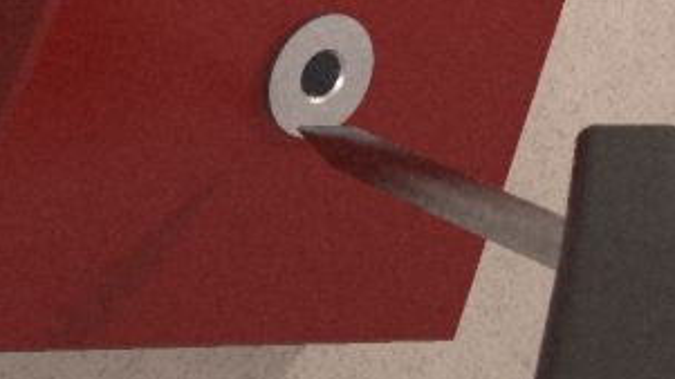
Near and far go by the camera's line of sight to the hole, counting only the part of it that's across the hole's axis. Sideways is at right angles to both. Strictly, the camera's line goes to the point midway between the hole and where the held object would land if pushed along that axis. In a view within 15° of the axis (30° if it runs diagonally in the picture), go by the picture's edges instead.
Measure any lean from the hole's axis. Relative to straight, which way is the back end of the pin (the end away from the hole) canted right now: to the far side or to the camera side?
Far side
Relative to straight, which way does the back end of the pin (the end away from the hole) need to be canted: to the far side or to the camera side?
Camera side
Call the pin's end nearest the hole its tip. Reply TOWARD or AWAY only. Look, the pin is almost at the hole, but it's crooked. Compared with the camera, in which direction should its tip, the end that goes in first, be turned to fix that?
AWAY
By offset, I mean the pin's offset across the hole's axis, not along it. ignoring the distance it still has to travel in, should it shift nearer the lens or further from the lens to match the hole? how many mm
further from the lens, 1.8 mm
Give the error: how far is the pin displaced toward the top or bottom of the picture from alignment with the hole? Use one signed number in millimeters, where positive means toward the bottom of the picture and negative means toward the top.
+6.2 mm
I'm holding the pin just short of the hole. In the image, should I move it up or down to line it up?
up
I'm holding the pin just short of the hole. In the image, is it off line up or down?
down
